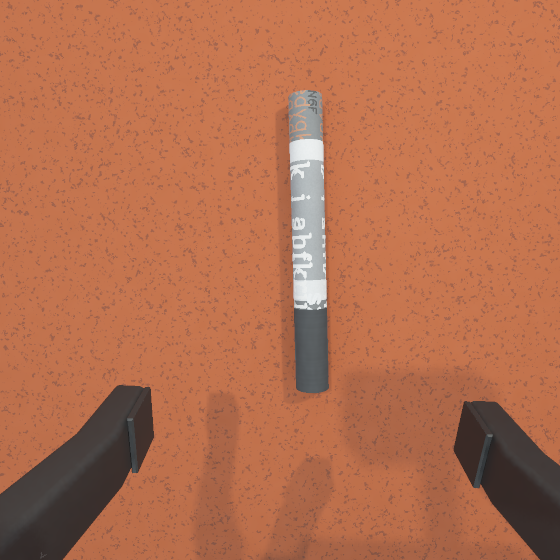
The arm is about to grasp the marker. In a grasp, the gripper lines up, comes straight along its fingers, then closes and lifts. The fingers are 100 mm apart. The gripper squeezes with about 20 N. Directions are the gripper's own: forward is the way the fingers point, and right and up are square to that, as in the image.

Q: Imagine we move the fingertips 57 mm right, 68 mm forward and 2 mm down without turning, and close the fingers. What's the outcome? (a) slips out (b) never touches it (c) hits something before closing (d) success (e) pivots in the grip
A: c

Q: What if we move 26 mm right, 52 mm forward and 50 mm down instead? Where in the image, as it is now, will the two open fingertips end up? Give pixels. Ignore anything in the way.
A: (245, 433) and (450, 442)

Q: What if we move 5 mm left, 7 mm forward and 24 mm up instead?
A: (141, 334) and (448, 348)

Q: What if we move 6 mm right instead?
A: (172, 412) and (477, 426)

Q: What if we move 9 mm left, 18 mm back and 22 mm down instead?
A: (108, 508) and (439, 523)

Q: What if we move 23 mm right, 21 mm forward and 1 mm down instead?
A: (232, 381) and (497, 392)

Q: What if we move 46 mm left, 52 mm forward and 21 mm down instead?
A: (91, 374) and (306, 383)
